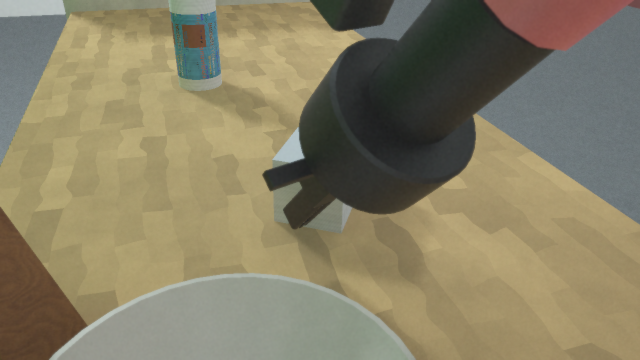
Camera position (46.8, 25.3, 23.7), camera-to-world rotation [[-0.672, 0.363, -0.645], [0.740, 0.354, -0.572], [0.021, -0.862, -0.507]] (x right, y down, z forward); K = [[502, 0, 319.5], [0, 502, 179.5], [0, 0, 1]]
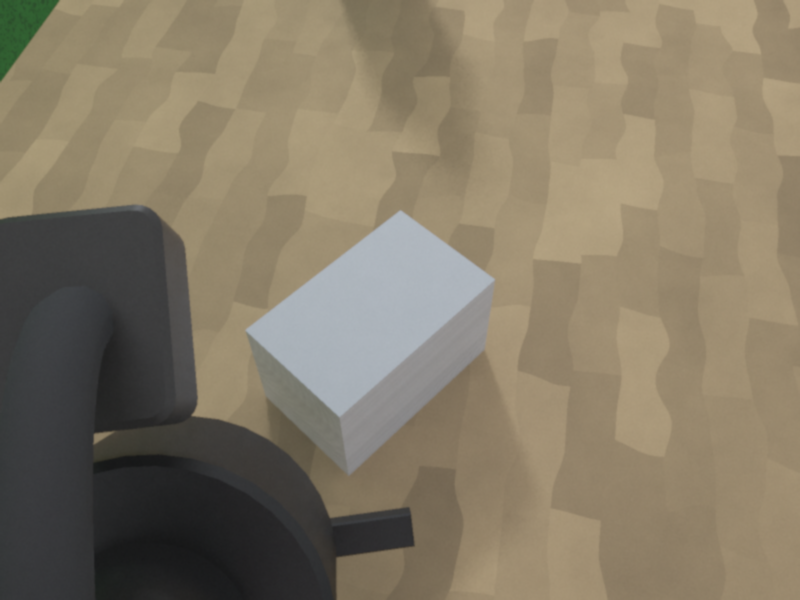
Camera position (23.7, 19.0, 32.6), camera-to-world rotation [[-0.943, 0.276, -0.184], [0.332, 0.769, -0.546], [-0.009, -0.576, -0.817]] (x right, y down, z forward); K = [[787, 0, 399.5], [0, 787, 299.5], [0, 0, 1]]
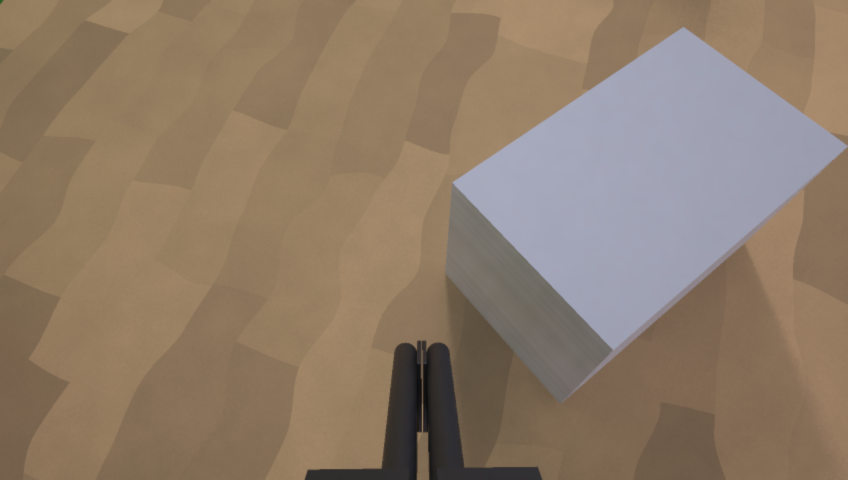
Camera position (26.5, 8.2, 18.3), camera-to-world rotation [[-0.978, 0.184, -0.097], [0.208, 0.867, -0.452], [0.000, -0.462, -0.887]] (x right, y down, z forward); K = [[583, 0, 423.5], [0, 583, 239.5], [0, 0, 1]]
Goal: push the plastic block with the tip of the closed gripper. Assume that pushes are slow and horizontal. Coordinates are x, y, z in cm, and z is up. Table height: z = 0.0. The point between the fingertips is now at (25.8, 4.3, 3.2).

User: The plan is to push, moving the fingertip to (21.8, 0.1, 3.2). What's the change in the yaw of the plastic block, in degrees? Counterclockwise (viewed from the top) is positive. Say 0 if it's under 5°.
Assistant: -18

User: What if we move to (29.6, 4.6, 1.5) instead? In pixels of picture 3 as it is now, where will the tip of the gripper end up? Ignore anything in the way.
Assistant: (290, 427)

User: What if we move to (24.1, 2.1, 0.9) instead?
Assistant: (460, 312)
